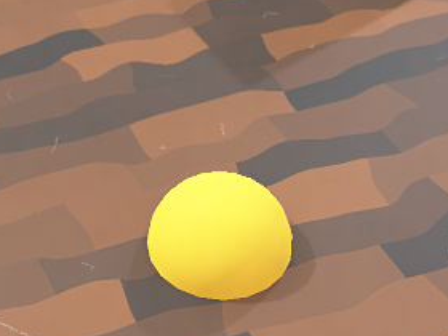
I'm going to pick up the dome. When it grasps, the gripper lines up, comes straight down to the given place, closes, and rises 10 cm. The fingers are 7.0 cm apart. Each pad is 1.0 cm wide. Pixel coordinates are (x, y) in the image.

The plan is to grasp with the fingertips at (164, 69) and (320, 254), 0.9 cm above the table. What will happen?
It slips out as the fingers close.
